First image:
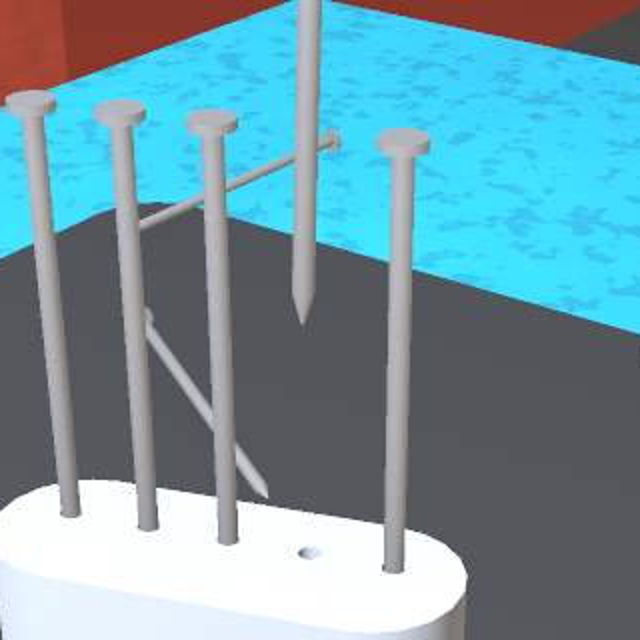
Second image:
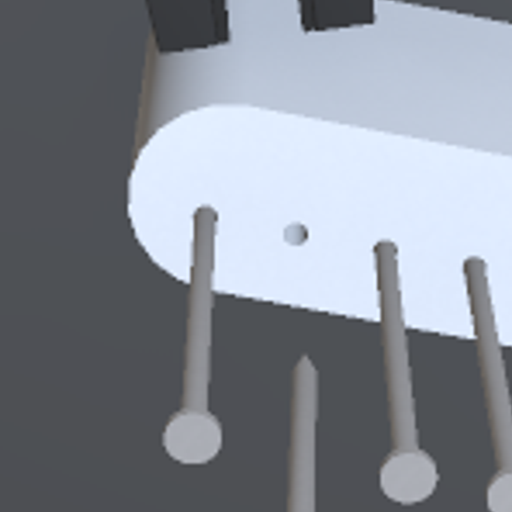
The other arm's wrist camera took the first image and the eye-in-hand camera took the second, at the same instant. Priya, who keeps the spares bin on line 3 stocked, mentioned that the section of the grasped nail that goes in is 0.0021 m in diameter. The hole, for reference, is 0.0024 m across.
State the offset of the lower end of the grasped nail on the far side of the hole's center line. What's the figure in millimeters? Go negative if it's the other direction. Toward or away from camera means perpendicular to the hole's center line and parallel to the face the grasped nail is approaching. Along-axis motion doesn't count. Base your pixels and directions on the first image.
0.5

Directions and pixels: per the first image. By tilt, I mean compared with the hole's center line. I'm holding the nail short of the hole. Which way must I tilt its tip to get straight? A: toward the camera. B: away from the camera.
B

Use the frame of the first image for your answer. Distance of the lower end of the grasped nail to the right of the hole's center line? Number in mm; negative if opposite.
-0.5

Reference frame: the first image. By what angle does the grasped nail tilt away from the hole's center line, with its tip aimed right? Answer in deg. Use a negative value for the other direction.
-2

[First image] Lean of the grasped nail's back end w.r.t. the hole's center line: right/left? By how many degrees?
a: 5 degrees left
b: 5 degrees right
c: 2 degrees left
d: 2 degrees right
d
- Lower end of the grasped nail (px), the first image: [302, 323]
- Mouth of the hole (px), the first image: [310, 553]
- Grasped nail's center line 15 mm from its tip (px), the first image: [306, 165]
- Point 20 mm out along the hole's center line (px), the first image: [308, 374]
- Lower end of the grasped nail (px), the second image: [304, 356]
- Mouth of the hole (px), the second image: [295, 234]
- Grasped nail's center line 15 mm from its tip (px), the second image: [302, 446]
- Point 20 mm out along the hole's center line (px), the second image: [297, 326]
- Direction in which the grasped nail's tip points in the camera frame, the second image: [0.03, -0.48, 0.88]
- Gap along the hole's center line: 25.0 mm
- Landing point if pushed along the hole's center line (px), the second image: [301, 238]
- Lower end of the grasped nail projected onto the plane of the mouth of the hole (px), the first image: [304, 550]
